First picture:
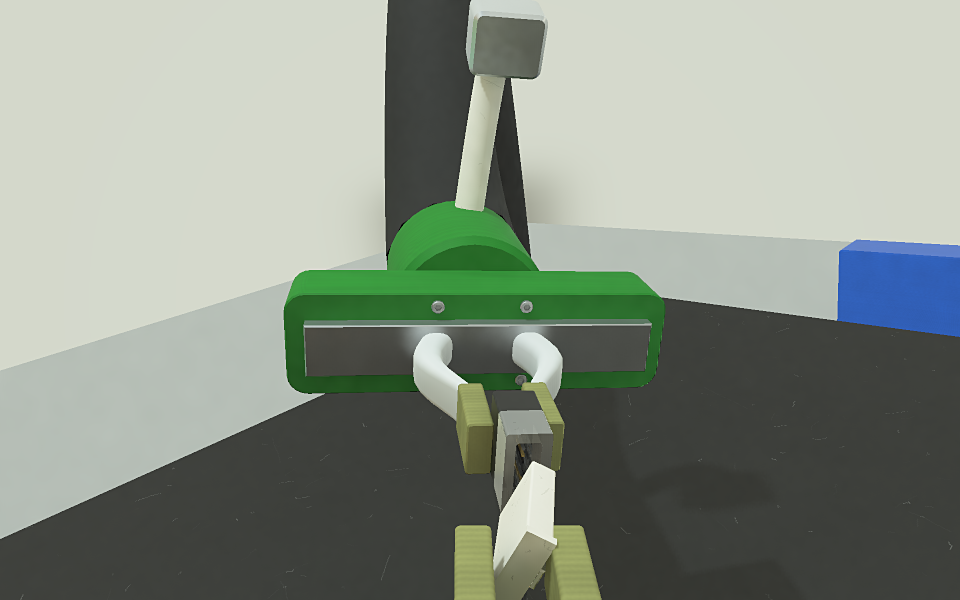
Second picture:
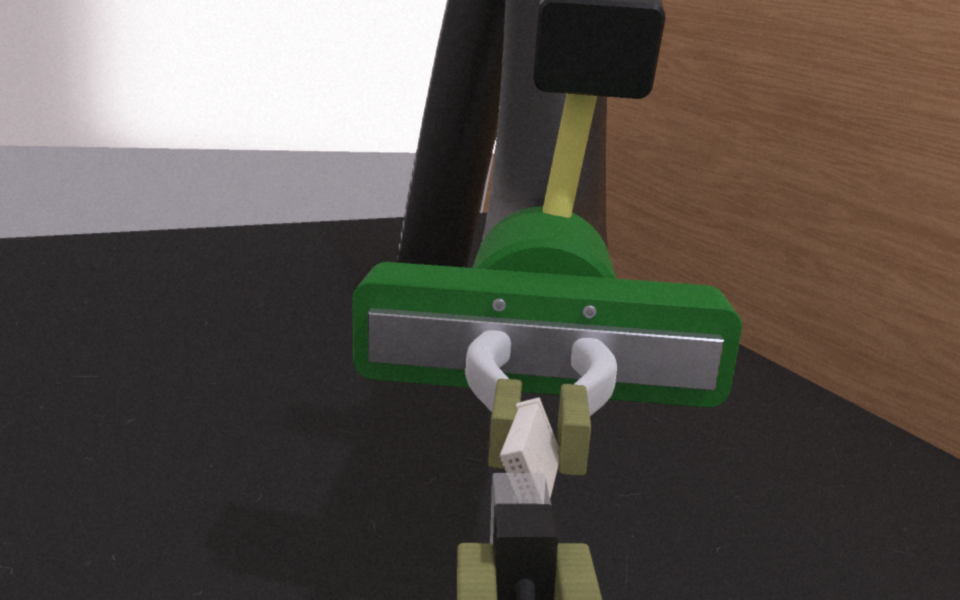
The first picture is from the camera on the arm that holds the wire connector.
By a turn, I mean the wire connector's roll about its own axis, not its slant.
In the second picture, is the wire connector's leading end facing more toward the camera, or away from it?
toward
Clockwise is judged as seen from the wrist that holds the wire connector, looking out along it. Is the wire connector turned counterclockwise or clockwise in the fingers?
clockwise
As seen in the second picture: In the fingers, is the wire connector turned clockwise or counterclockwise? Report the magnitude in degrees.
counterclockwise, 24°
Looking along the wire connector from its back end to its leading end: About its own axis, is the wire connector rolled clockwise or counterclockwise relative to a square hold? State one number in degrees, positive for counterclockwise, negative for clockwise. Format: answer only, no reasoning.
-24
